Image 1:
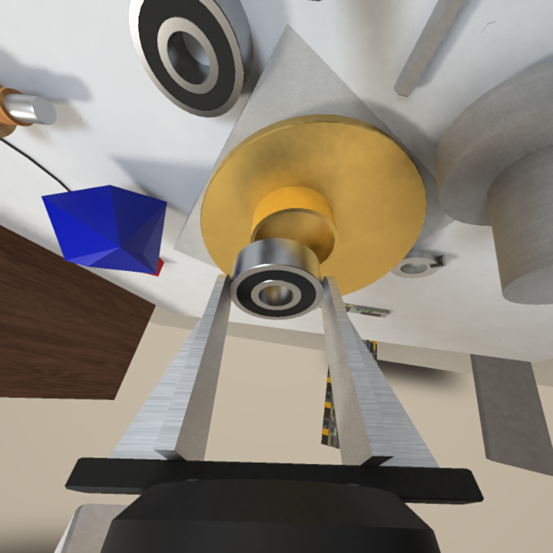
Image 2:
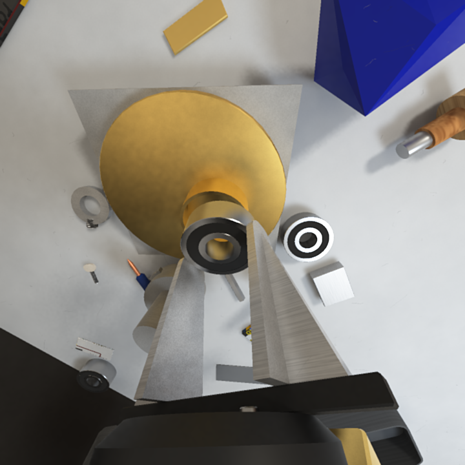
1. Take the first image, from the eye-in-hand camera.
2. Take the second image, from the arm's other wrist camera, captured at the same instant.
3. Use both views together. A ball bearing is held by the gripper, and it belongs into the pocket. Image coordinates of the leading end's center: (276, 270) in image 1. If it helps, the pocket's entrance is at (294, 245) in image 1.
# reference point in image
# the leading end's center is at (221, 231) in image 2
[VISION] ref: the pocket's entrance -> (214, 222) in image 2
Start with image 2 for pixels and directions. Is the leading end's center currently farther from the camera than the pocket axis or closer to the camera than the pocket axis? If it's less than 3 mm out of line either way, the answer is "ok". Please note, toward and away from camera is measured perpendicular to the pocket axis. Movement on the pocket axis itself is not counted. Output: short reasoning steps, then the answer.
Image 2: leading end at (221, 231), pocket at (214, 222)
Image 1: leading end at (276, 270), pocket at (294, 245)
Let g be the gap along the axis, d the offset away from image 2's camera, and s the offset to the right in image 2
s ≈ 6.0 mm
In image 2 it looks 4.7 mm out along the axis: 0.6 g + 0.8 d - 0.03 s = 4.7
In image 1 it looks 12.2 mm out along the axis: 0.67 g - 0.46 d - 0.58 s = 12.2
Solving: g = 18.2 mm, d = -7.6 mm
Answer: closer
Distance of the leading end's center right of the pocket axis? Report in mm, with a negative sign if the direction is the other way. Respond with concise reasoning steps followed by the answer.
Leading end at (221, 231), pocket at (214, 222)
Gap along the axis ≈ 18.2 mm
Pushed straight in, it lands at (224, 215)
Its miss has a component of 8.6 px right
Scale that way ≈ 1.42 px/mm
Offset = 8.6 / 1.42 = 6.1 mm
Answer: 6.1
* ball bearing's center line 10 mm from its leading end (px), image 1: (276, 286)
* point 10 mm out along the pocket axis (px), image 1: (294, 258)
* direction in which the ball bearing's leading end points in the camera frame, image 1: [0.02, -0.75, 0.66]
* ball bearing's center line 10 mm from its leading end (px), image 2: (220, 242)
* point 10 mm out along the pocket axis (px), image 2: (212, 231)
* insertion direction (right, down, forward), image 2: [0.05, -0.62, 0.79]
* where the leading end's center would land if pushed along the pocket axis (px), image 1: (277, 246)
